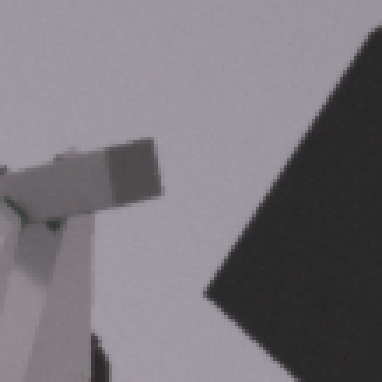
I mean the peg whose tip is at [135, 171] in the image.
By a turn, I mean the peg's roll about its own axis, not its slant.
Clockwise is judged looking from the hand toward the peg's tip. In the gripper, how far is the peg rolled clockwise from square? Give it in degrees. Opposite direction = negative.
-22
